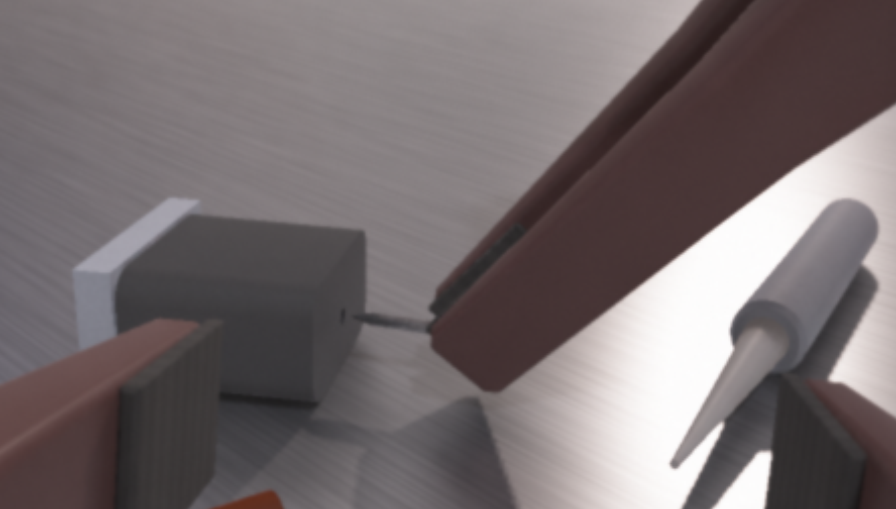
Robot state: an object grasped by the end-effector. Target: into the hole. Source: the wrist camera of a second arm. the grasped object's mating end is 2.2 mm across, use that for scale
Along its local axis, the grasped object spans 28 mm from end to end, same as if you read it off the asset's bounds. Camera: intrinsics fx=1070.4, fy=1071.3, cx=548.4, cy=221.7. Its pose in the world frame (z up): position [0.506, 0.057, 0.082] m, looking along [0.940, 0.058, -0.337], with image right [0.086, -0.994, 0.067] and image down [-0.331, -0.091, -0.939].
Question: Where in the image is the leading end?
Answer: [352, 316]

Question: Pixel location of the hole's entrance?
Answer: [342, 316]

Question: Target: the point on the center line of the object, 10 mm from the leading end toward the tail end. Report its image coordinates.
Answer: [412, 324]

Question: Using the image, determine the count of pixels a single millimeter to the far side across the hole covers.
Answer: 1.5

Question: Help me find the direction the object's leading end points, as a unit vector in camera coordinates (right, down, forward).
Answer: [-0.97, -0.12, 0.21]

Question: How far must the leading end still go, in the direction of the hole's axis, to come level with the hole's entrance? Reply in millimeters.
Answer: 1.6 mm

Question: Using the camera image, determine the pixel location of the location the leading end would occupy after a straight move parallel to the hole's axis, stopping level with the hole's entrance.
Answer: [343, 315]

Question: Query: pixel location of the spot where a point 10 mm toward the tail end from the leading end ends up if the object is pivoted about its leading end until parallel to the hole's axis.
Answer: [415, 322]

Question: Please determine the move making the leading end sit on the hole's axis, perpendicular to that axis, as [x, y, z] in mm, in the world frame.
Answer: [-0.2, 0.0, -0.2]

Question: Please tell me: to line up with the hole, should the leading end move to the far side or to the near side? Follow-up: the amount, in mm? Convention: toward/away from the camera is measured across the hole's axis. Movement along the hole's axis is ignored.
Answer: 0.1 mm to the near side

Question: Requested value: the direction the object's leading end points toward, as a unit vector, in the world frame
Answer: [0.15, 0.99, -0.02]

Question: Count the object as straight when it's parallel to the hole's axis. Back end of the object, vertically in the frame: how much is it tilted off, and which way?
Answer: 3°, down

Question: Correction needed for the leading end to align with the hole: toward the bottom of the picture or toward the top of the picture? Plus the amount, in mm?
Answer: 0.2 mm down

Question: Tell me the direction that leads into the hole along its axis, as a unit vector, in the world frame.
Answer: [0.00, 1.00, 0.00]

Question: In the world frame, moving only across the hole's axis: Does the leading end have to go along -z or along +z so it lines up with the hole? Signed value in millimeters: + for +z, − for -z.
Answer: -0.2
